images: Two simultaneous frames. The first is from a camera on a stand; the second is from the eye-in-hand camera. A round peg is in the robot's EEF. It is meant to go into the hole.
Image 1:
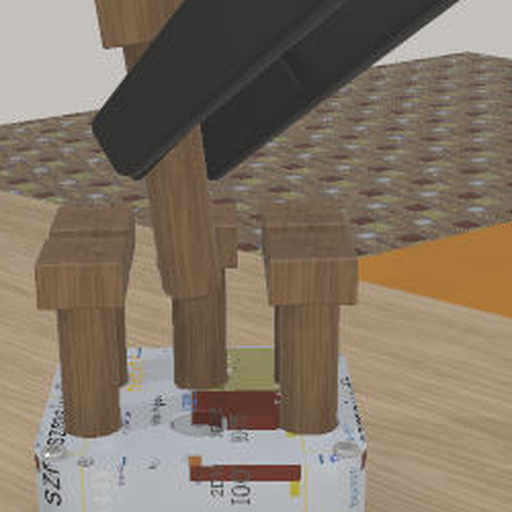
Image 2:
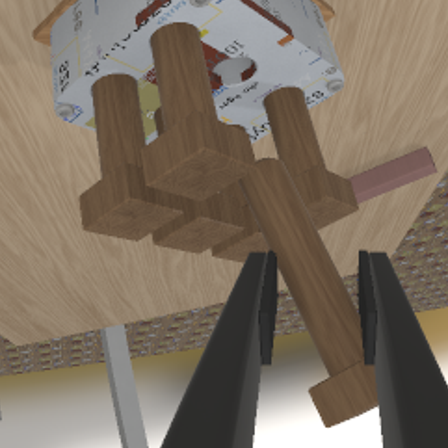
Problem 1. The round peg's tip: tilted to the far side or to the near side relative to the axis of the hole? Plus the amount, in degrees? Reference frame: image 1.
Far side, 8°
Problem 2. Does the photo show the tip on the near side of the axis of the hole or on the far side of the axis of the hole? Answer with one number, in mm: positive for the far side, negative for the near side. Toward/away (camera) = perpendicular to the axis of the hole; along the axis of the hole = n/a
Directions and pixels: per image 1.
0.6
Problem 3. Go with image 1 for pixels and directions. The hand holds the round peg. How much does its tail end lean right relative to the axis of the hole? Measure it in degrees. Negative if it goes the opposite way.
-6
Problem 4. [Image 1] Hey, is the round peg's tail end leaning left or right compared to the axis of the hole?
Left
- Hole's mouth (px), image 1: (199, 422)
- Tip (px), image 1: (192, 289)
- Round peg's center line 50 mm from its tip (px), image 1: (162, 94)
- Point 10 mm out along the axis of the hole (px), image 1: (198, 386)
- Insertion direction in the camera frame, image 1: [0.04, 0.93, 0.37]
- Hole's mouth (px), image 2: (234, 72)
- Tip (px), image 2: (258, 168)
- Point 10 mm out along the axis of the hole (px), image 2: (240, 97)
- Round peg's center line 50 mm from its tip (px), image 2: (331, 318)
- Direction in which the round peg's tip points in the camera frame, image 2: [-0.42, -0.86, 0.27]
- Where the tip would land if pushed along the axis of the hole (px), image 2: (235, 74)
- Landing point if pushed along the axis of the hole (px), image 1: (196, 421)
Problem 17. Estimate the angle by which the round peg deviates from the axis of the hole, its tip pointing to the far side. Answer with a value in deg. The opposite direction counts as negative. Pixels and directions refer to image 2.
-1
